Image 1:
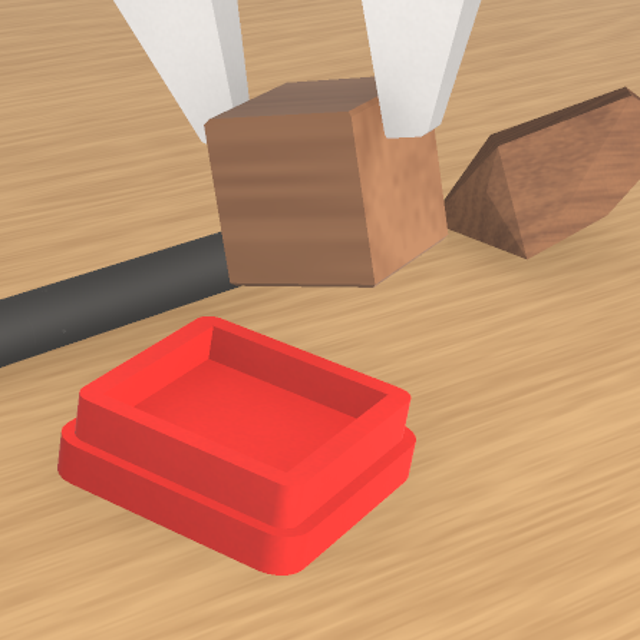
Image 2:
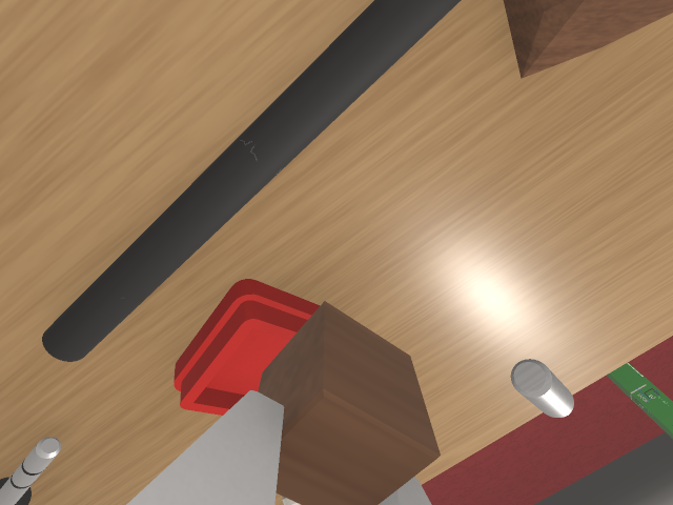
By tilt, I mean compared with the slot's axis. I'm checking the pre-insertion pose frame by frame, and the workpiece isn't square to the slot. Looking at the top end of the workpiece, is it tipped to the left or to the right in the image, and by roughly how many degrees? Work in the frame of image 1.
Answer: To the left, about 18°
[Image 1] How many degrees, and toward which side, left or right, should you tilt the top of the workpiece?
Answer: 18 degrees, right
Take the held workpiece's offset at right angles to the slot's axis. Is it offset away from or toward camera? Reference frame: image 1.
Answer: Away
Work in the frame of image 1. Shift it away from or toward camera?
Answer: Toward
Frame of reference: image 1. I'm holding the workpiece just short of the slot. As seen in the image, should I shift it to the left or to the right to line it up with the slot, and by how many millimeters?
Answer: To the left, 10.4 mm
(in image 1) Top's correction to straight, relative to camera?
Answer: 8° toward the camera.
